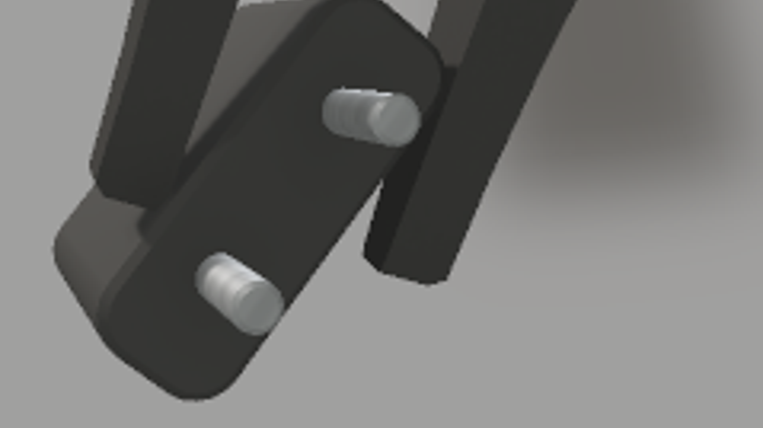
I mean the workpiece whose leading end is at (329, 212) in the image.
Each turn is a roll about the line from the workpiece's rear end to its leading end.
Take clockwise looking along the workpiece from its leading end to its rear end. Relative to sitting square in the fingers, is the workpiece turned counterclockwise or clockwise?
Clockwise
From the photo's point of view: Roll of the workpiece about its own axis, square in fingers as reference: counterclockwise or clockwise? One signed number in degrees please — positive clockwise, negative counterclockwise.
+21
